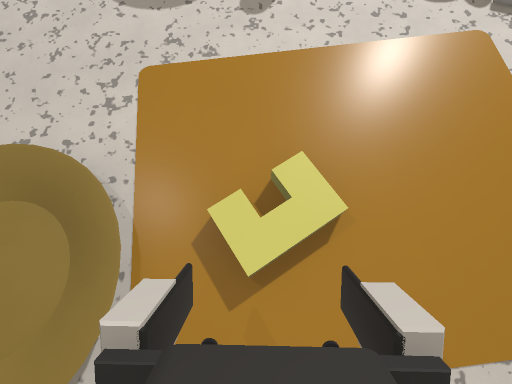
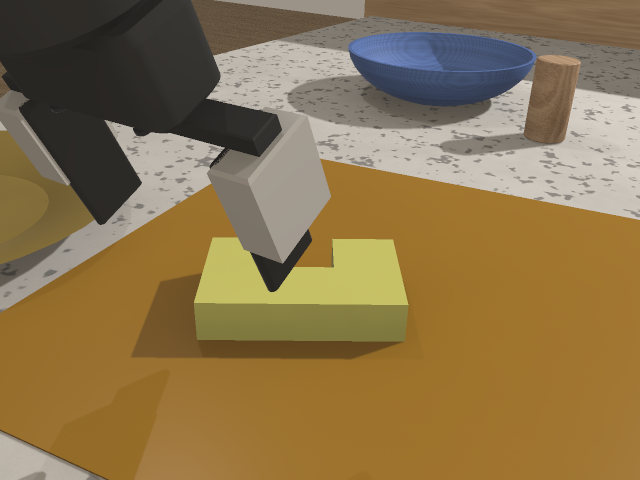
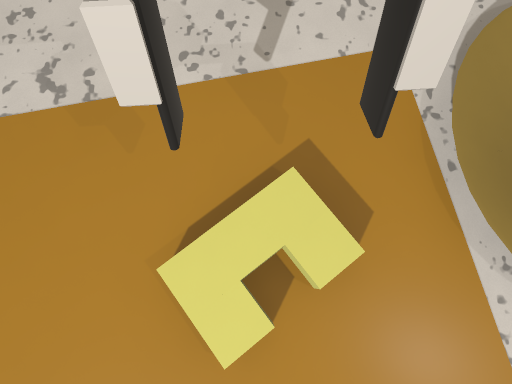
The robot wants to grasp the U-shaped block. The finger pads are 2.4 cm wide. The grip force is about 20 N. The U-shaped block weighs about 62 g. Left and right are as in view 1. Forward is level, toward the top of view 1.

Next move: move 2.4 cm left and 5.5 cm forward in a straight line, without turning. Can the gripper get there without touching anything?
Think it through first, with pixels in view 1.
Path of the gripper's tip: (266, 286) to (224, 184)
Height above the table: 5.5 cm to 5.5 cm
Nothing is in the way.
Answer: Yes
